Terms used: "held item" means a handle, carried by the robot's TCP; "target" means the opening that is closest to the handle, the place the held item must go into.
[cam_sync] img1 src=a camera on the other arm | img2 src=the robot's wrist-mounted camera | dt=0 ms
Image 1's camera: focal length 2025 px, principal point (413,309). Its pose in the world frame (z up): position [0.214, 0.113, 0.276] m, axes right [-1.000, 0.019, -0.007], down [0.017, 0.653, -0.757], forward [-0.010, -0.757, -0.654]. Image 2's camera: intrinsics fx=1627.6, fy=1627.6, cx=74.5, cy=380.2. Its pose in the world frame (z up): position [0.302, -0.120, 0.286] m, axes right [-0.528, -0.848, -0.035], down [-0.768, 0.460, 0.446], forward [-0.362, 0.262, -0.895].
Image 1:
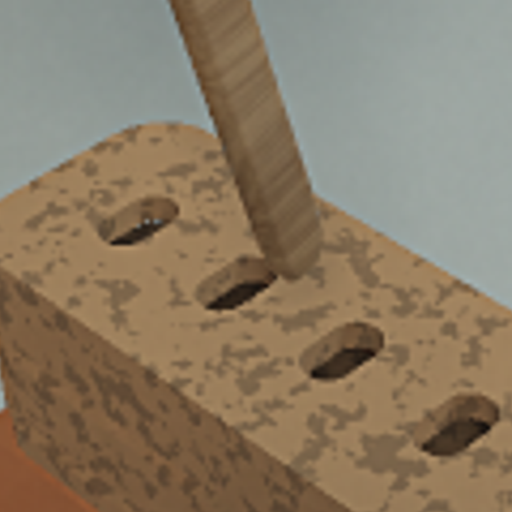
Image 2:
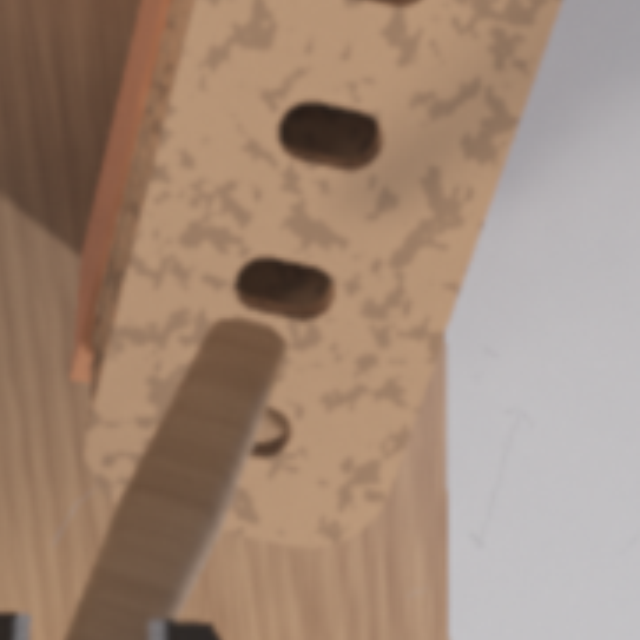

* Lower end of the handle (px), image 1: (301,266)
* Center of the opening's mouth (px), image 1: (342,350)
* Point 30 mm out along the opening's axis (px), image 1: (334,173)
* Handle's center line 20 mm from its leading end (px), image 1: (264,157)
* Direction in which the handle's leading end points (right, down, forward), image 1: [0.19, 0.65, 0.74]
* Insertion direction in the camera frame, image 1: [0.01, 0.76, 0.65]
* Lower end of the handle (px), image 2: (252,330)
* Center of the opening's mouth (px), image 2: (284,288)
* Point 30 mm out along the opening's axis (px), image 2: (306,393)
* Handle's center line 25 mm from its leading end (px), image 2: (218,407)
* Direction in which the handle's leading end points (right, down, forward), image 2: [0.24, -0.35, 0.90]
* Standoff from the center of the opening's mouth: 17.8 mm
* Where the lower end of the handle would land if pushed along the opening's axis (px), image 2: (244,273)
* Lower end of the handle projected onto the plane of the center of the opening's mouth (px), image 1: (307,368)

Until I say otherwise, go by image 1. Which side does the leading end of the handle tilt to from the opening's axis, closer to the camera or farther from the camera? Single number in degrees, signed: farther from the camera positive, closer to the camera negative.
7

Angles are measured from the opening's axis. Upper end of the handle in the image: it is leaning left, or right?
left

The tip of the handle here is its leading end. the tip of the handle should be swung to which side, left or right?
left

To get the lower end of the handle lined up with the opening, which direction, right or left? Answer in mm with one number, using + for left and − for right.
-4.8

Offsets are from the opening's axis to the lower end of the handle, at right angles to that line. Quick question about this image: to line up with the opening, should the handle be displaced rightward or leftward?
It should be displaced rightward.

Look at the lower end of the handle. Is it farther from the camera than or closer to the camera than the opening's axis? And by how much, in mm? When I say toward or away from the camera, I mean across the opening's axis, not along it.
3.2 mm closer

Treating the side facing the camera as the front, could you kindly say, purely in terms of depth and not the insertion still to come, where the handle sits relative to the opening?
In front of it

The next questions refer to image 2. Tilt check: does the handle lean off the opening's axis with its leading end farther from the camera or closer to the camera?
Farther

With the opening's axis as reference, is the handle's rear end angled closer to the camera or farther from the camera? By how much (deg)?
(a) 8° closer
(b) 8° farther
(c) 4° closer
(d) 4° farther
a
